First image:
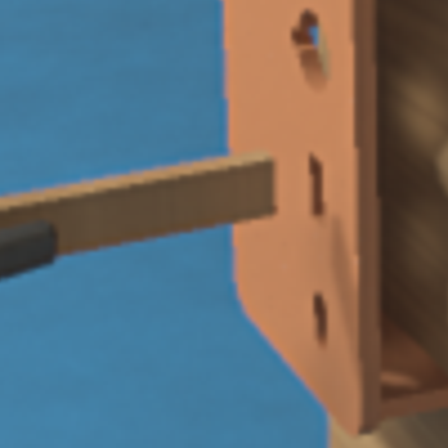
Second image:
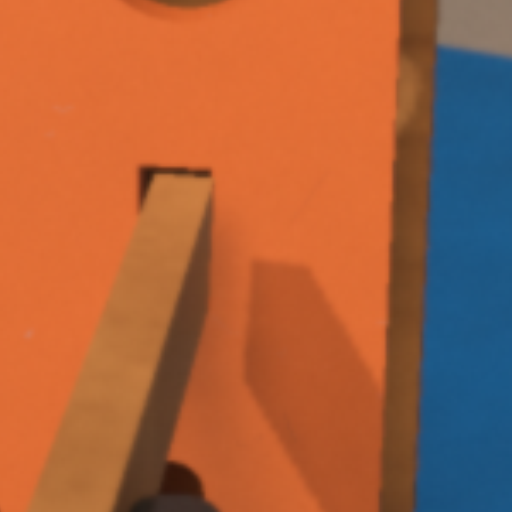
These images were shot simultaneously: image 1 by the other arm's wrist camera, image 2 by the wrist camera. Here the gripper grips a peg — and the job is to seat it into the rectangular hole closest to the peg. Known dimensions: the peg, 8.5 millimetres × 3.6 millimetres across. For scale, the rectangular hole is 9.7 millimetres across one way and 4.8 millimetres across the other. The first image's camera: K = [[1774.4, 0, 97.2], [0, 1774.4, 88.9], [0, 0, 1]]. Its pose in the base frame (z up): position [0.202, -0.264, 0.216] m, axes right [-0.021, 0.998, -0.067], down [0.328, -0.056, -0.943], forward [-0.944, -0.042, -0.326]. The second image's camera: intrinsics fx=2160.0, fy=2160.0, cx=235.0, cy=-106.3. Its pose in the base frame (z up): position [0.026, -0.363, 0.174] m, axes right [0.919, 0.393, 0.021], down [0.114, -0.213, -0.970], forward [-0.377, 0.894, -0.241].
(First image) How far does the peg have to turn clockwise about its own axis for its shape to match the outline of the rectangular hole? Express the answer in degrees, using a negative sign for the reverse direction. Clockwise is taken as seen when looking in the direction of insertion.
-1
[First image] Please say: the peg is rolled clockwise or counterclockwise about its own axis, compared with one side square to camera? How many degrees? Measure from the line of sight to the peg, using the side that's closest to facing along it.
Unclear from this view: somewhere between 48° clockwise and 14° clockwise. I'd look again from closer, or from another side.
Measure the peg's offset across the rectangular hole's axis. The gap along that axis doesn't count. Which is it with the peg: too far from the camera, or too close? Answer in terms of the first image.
Too close to the camera, 2.6 mm.
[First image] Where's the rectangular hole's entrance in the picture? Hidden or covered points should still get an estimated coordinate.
(316, 190)
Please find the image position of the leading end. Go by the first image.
(271, 182)
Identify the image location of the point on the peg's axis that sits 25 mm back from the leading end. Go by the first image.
(97, 214)
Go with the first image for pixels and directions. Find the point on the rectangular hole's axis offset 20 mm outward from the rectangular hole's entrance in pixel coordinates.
(180, 214)
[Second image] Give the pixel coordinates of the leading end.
(182, 239)
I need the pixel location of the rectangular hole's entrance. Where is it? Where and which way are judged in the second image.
(174, 238)
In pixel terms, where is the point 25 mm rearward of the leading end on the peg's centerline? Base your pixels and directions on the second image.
(116, 443)
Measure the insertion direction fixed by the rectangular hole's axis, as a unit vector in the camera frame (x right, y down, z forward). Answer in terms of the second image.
[0.11, -0.24, 0.97]
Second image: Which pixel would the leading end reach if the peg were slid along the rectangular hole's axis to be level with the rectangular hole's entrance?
(198, 195)
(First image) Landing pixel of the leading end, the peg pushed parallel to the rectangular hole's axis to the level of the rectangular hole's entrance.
(320, 173)
